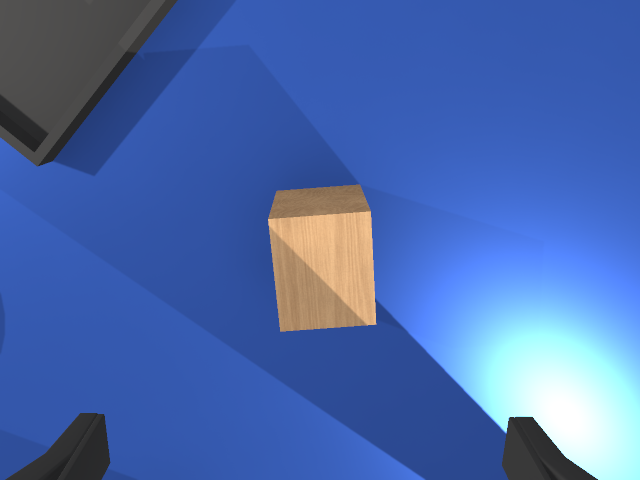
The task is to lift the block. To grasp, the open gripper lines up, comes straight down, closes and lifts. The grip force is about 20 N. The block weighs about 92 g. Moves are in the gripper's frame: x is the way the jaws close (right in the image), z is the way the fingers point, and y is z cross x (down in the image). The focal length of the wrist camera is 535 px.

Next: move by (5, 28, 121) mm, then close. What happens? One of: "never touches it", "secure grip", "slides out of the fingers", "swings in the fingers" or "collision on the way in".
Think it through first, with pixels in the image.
Open fingertips: (211, 327) and (427, 330)
Their height above the table: 45 mm
Way in: clear.
The fingers overlap it by 14 mm from their tips.
They meet a corner or a slope.
That's too steep for friction to hold.
Answer: slides out of the fingers

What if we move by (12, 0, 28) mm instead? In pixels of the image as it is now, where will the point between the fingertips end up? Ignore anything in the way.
(344, 384)
